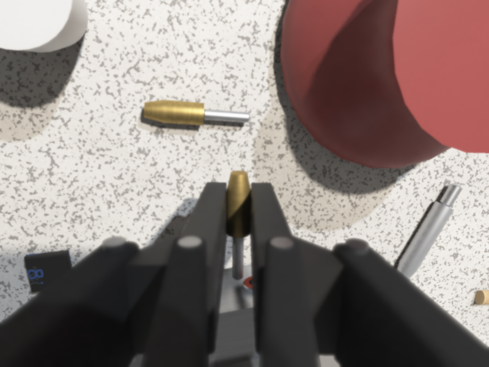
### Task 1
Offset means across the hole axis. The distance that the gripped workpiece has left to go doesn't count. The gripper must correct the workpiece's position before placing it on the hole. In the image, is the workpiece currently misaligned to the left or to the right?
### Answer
To the left
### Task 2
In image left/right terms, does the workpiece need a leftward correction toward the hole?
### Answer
No
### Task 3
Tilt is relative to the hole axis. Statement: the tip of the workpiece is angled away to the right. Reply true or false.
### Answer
false
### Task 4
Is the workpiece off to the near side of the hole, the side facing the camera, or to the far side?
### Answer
far
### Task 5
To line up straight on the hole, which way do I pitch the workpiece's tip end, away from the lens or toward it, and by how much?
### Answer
Toward the lens, 1.7°
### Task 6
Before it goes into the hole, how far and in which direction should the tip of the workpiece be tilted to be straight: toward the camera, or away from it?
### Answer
1.7° toward the camera
